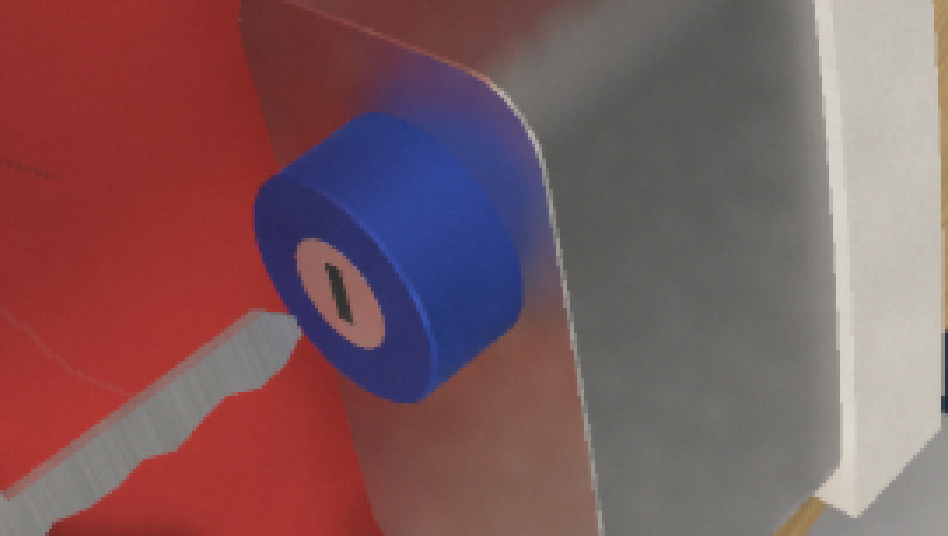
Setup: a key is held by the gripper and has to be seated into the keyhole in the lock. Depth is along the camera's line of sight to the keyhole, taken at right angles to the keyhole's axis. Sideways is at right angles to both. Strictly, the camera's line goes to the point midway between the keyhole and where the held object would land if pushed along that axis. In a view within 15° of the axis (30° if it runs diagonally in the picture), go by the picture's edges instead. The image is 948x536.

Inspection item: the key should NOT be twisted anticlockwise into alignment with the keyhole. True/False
True
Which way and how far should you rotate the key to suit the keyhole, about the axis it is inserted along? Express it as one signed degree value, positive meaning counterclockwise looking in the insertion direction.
-10.9°
